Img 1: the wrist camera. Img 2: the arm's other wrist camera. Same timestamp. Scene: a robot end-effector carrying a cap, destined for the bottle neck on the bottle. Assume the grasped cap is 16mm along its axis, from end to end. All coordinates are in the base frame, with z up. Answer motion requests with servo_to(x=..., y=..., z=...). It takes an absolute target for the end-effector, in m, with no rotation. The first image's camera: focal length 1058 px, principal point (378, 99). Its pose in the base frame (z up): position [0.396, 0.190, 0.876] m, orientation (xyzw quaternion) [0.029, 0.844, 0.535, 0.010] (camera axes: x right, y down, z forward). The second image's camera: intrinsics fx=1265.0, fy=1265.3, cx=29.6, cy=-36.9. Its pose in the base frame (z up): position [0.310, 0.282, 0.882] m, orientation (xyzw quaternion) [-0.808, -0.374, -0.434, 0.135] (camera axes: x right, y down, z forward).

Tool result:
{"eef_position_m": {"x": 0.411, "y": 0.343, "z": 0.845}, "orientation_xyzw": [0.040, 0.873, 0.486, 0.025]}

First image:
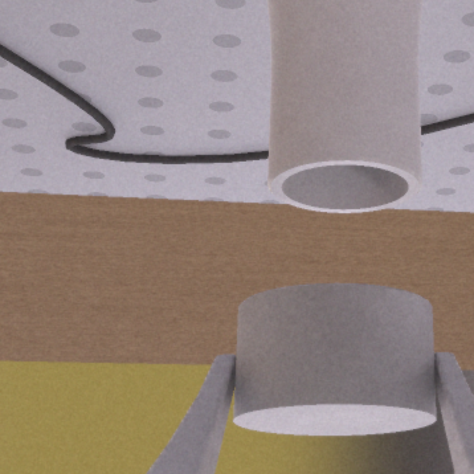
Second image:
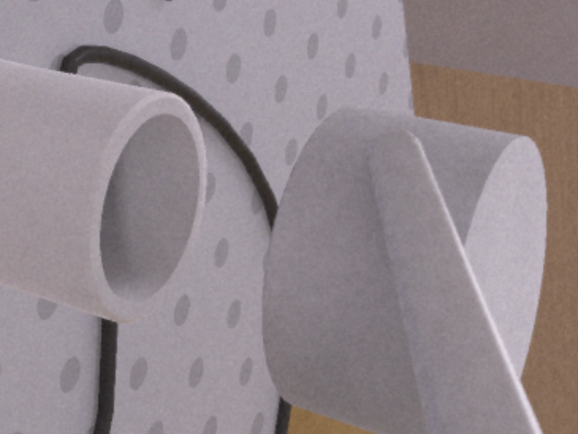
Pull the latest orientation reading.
[0.040, 0.873, 0.486, 0.025]

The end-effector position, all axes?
{"x": 0.411, "y": 0.343, "z": 0.845}
